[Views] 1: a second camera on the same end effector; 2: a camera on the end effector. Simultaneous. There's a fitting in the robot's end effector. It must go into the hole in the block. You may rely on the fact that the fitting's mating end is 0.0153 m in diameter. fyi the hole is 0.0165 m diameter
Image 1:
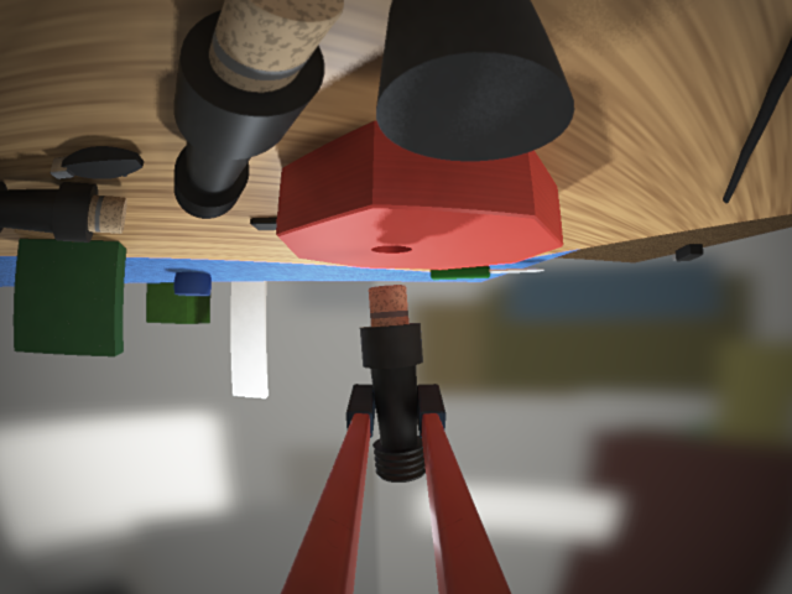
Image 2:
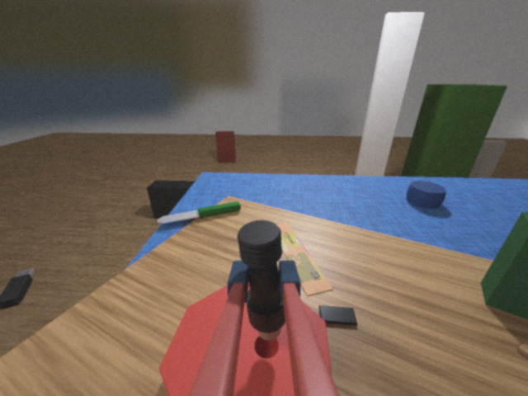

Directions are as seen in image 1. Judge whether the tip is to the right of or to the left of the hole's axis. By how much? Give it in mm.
left, 1.9 mm
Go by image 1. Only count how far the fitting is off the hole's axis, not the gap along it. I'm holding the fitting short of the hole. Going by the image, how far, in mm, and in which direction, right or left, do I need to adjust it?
1.9 mm, right
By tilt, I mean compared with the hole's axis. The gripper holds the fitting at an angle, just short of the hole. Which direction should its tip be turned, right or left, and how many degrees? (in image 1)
Right, 4 degrees
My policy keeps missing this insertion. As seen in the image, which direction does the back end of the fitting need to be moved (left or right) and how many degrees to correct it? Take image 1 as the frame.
Left, 4 degrees
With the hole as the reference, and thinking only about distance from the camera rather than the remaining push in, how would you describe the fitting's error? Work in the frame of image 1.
Further from the camera than the target
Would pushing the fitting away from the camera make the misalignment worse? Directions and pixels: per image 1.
Yes
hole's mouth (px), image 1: (391, 249)
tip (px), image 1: (387, 287)
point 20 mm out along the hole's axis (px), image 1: (391, 299)
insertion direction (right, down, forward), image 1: [0.00, -1.00, 0.06]
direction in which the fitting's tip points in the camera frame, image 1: [-0.08, -1.00, 0.06]
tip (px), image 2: (269, 329)
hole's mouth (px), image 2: (266, 345)
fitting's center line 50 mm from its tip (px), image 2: (263, 273)
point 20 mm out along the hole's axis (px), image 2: (266, 326)
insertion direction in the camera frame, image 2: [0.00, 0.89, 0.46]
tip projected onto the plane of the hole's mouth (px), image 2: (269, 343)
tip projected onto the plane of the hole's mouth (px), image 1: (387, 250)
